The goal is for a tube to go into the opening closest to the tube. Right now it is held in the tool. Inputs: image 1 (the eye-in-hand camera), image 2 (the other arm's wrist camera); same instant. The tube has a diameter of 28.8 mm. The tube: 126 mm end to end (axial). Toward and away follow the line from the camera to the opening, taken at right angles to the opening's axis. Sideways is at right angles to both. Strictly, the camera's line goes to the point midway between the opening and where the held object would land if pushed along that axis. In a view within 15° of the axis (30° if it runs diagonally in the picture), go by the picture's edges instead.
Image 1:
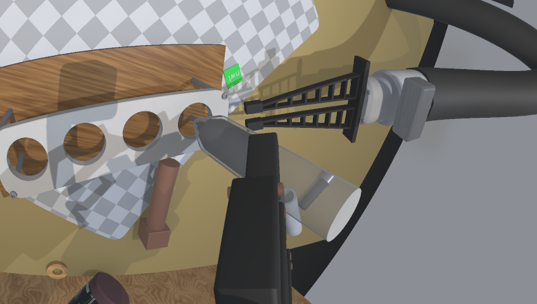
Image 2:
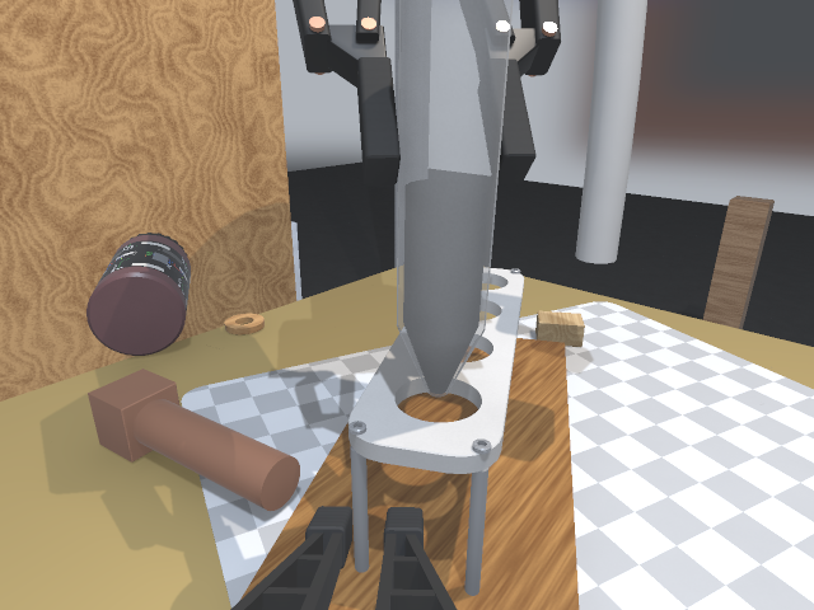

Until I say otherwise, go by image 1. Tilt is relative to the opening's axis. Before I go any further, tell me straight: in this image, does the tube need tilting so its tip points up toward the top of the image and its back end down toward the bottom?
Yes
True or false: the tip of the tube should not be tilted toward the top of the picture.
False
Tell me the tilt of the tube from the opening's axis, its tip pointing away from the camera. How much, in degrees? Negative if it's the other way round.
-1
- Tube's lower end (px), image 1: [196, 122]
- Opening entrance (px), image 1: [195, 121]
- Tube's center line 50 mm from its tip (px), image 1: [238, 149]
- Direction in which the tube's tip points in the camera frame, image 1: [-0.71, -0.41, 0.57]
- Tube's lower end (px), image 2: [437, 391]
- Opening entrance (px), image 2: [438, 397]
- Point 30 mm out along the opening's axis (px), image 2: [440, 317]
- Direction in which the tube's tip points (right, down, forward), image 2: [-0.02, 0.91, 0.42]
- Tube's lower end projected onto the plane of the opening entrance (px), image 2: [437, 397]
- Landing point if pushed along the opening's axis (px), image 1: [195, 121]
